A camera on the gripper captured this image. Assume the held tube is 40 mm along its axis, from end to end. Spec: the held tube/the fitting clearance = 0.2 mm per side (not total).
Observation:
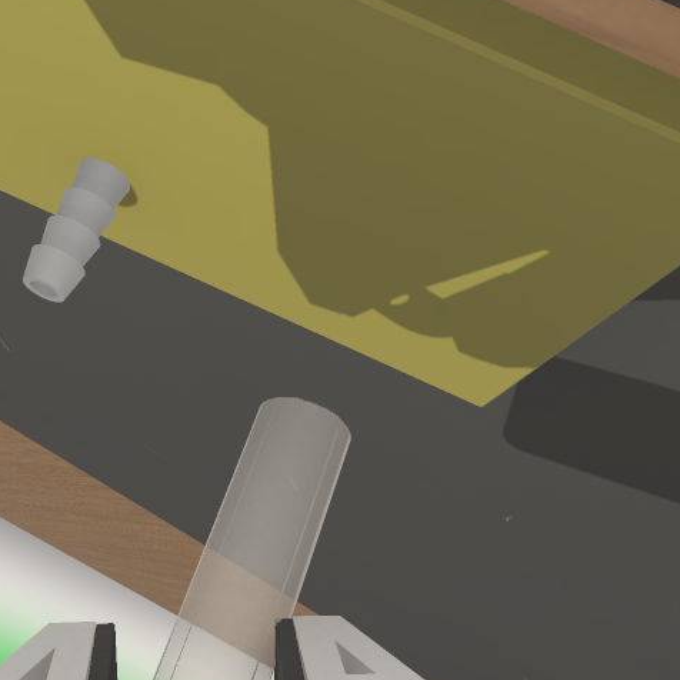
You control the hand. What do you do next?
Tilt the held tube's back end 8° to the far side, pivoting on its leading end. Move the held tube 30.7 mm left and 7.7 mm to the far side. Then push it straight on.

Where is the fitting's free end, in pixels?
[43, 289]

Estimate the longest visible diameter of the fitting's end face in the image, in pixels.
47 px

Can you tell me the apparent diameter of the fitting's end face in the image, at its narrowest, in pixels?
16 px

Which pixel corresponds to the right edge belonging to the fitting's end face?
[64, 299]

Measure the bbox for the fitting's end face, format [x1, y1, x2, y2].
[22, 276, 64, 302]

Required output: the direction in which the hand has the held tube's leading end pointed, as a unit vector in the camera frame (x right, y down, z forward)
[0.35, -0.79, 0.50]

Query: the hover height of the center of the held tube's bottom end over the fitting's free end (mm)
3.7 mm

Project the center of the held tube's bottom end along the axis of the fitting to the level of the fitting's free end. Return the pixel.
[318, 390]

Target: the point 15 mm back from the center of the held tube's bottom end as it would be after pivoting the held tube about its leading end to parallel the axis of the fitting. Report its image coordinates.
[249, 559]
